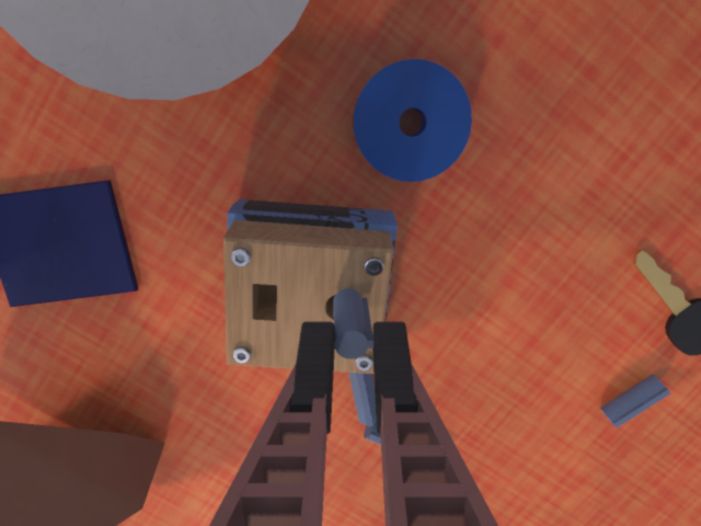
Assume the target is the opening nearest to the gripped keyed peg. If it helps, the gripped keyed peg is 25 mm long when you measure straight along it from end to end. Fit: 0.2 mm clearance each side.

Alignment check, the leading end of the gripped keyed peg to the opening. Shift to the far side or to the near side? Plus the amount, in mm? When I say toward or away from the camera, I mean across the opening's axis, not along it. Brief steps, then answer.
Leading end at (347, 301), opening at (340, 307)
Gap along the axis ≈ 2.3 mm
Pushed straight in, it lands at (347, 297)
Its miss has a component of 10.0 px to the near side
Scale that way ≈ 2.76 px/mm
Offset = 10.0 / 2.76 = 3.6 mm
Final answer: far side, 3.6 mm

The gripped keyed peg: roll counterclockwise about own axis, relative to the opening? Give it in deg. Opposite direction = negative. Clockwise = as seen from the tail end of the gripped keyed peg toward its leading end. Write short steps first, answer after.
Across its leading end, its midline runs from (331, 301) to (364, 300)
Matched to the opening, that would run from (331, 300) to (364, 302)
So it's rolled about 5° counterclockwise
Final answer: 5

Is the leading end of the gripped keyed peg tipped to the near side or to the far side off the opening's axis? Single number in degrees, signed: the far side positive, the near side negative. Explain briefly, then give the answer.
If it were straight, the gripped keyed peg would be seen about 28° from end-on
It's seen about 29° from end-on
Its tail end leans 29 - 28 = 1° to the far side, so its leading end points to the near side
Final answer: -1

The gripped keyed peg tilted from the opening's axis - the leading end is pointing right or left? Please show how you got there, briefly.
Leading end at (347, 301)
20 mm back along its center line: (350, 335)
If it were straight, that would be at (347, 335)
The difference has a component of 3.2 px right
At about 3.59 px/mm, that's 3.2 / 3.59 = 0.9 mm
Its tail end leans asin(0.9 / 20) = 3° that way, so its leading end points left
Final answer: left

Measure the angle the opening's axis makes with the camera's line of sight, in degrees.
29°

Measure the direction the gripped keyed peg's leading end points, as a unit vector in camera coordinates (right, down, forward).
[-0.05, -0.42, 0.91]

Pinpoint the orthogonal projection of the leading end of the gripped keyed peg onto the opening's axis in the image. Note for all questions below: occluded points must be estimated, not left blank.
(340, 311)

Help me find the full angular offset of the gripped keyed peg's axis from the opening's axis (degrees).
3°
